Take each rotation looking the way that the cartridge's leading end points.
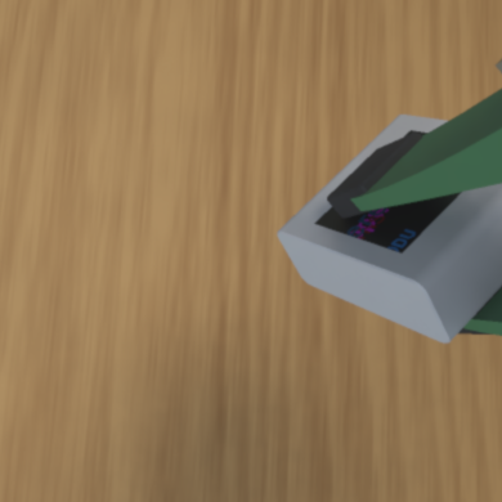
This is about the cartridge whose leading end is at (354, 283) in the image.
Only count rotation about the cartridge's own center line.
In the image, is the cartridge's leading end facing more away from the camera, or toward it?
Toward
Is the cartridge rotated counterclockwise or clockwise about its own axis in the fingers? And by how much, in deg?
Counterclockwise, 27 degrees
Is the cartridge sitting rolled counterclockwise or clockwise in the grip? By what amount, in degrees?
Counterclockwise, 27 degrees
